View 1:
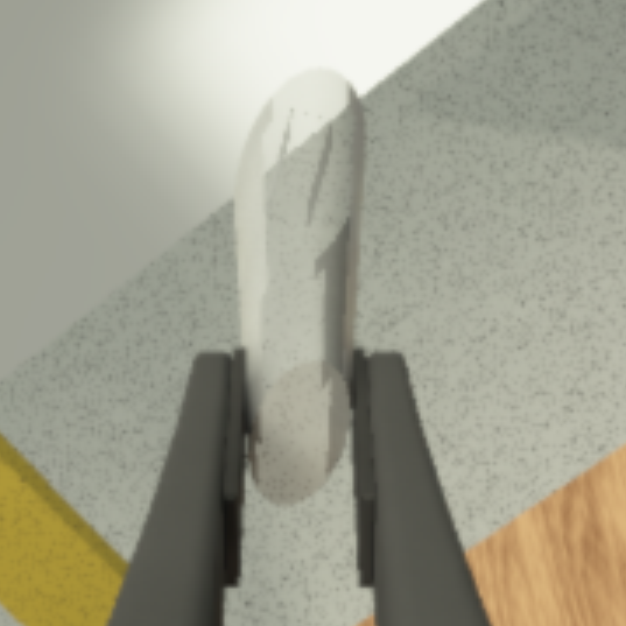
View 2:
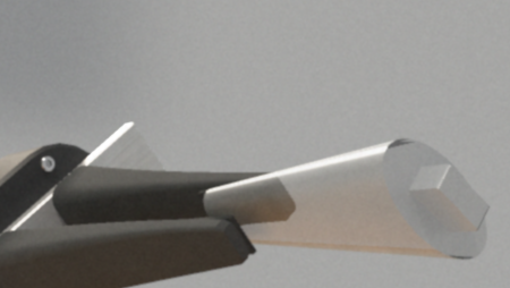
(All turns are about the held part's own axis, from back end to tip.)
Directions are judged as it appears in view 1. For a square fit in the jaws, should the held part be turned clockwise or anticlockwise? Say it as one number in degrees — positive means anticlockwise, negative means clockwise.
15

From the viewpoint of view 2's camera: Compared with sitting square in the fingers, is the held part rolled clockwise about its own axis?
no

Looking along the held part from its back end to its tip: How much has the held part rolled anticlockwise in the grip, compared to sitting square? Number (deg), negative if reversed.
-15
